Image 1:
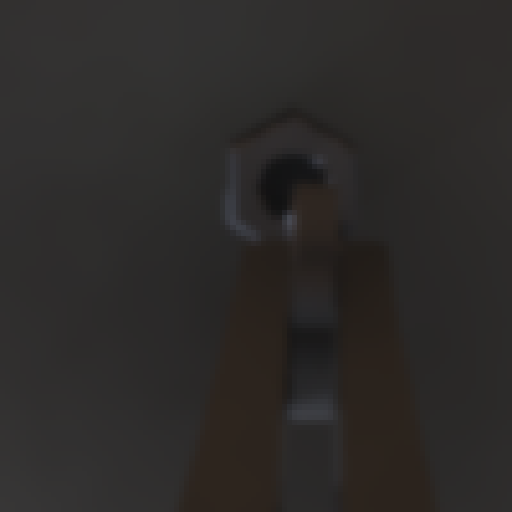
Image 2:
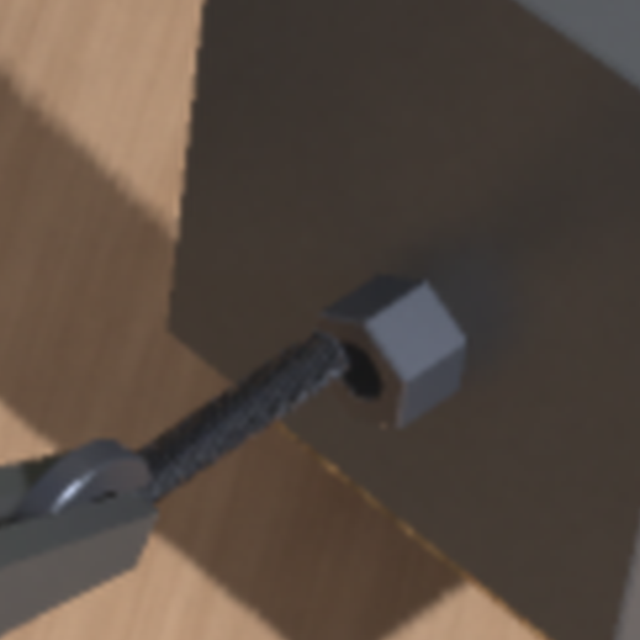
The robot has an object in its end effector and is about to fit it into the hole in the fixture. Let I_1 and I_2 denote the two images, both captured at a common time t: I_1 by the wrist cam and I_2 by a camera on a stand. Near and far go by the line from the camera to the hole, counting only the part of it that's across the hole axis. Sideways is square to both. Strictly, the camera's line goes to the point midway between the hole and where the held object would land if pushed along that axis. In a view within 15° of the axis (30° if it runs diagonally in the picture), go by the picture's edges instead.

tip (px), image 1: (315, 221)
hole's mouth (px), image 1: (293, 187)
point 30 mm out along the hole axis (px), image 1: (301, 226)
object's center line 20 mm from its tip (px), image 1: (314, 257)
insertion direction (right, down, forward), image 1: [-0.04, -0.07, 1.00]
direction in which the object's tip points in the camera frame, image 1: [0.00, -0.11, 0.99]
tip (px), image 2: (327, 353)
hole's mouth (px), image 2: (357, 372)
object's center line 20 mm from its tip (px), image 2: (201, 439)
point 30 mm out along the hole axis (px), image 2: (159, 503)
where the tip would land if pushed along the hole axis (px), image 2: (345, 341)
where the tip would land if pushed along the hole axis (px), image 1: (314, 217)
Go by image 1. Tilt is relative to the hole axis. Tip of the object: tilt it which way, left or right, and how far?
2° to the left
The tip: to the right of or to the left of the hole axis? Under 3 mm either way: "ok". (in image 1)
ok
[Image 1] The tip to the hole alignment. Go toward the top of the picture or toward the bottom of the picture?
up
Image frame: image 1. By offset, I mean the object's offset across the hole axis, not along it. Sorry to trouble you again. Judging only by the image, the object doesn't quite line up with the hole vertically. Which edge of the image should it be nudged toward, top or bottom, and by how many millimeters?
Top, 3.1 mm
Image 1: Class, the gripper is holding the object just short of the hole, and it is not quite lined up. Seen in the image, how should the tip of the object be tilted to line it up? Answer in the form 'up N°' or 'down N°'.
down 2°
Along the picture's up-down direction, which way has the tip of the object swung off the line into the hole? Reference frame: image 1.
Upward
